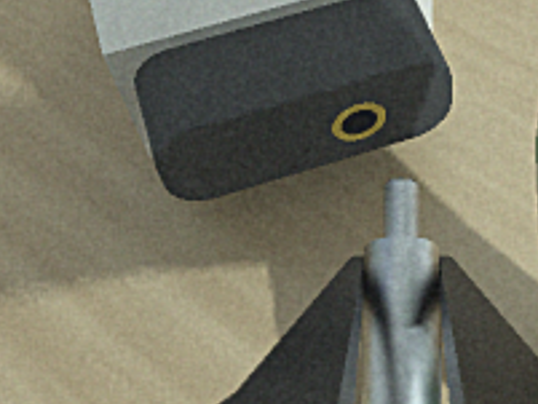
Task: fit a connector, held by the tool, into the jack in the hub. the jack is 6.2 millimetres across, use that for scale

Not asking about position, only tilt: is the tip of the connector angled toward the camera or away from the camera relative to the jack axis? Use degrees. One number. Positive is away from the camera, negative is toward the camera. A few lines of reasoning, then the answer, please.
If it were straight, the connector would be seen about 59° from end-on
It's seen about 67° from end-on
Its back end leans 67 - 59 = 8° away from the camera, so its tip points toward the camera
So: -8
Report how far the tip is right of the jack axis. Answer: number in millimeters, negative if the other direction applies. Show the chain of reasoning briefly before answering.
Tip at [401, 181], jack at [359, 122]
Gap along the axis ≈ 12.2 mm
Pushed straight in, it lands at [376, 122]
Its miss has a component of 16.0 px right
Scale that way ≈ 6.2 px/mm
Offset = 16.0 / 6.2 = 2.6 mm
So: 2.6
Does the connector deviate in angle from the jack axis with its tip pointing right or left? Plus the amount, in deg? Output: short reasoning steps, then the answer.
Tip at [401, 181]
30 mm back along its center line: [401, 374]
If it were straight, that would be at [471, 351]
The difference has a component of 74.6 px left
At about 7.04 px/mm, that's 74.6 / 7.04 = 10.6 mm
Its back end leans asin(10.6 / 30) = 21° that way, so its tip points right
So: right, 21°
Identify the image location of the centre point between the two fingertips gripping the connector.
[401, 266]
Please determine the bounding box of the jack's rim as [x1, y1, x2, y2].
[340, 109, 377, 134]
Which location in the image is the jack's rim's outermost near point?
[354, 111]
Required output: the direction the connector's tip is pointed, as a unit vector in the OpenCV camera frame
[0.00, -0.93, 0.37]
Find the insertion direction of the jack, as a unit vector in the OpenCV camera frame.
[-0.33, -0.80, 0.50]
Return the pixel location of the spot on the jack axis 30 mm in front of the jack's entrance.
[422, 279]
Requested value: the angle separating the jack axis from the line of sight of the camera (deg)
55°
